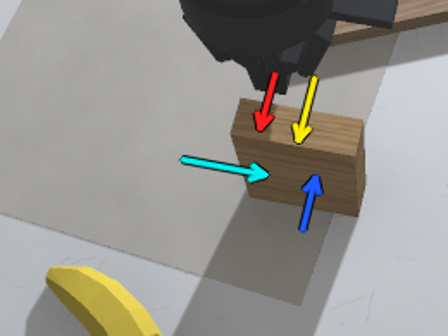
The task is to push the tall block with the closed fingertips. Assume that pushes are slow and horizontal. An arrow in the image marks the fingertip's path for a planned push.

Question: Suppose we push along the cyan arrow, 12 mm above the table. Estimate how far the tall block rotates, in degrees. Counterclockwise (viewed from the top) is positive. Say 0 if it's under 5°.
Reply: 0
